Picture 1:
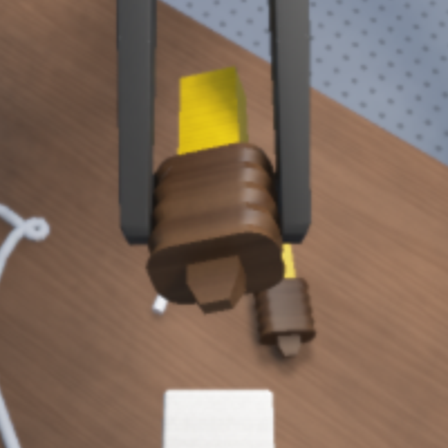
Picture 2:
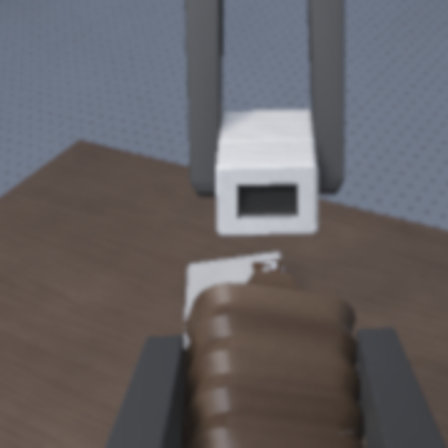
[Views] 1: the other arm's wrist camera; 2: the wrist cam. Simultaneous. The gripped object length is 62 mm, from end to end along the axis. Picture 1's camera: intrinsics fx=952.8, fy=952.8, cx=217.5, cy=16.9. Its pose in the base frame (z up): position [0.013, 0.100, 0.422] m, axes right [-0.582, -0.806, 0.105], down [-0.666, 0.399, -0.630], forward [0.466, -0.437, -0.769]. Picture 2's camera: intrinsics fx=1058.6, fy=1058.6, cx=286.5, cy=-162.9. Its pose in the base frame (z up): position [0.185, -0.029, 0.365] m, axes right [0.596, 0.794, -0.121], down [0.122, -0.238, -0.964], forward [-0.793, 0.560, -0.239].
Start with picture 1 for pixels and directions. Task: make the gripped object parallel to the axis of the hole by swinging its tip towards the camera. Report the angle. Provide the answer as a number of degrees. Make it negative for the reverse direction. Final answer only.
-20
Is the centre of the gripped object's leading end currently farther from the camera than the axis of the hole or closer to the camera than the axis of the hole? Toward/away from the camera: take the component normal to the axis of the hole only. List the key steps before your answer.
Picture 1: tip at (216, 306), hole at (218, 400)
Picture 2: tip at (269, 277), hole at (267, 200)
Let g be the gap along the axis, d the offset away from picture 1's camera, and s the offset to the right in picture 1
s ≈ -0.2 mm
In picture 1 it looks 15.6 mm out along the axis: 0.98 g - 0.22 d = 15.6
In picture 2 it looks 11.6 mm out along the axis: 0.47 g + 0.88 d + 0.02 s = 11.6
Solving: g = 16.9 mm, d = 4.2 mm
Final answer: Farther
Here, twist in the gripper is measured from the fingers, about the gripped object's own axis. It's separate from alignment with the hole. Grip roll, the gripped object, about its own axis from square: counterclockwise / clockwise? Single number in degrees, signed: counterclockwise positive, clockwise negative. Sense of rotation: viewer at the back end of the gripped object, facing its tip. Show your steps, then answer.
Across its tip, its midline runs from (202, 309) to (231, 303)
Square in the fingers, that would run from (201, 306) to (231, 306)
So it's rolled about 15° clockwise
Final answer: -15
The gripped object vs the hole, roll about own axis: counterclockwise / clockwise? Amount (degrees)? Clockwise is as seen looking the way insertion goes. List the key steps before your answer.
Across its tip, its midline runs from (202, 309) to (231, 303)
Matched to the hole, that would run from (201, 306) to (231, 306)
So it's rolled about 15° clockwise
Final answer: 15° clockwise
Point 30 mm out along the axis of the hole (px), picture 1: (218, 228)
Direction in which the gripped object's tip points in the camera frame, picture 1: [0.01, 0.57, -0.82]
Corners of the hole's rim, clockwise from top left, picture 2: (238, 186), (295, 185), (296, 214), (238, 216)
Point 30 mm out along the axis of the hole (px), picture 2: (267, 302)
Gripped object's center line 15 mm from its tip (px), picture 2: (271, 364)
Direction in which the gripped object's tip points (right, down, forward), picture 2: [-0.03, -0.49, 0.87]
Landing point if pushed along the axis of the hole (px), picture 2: (269, 222)
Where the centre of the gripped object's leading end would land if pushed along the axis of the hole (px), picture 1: (216, 405)
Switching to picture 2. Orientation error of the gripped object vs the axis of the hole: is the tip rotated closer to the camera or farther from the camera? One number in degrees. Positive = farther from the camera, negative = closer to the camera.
-20
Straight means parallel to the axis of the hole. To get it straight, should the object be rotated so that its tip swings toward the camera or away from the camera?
Away from the camera
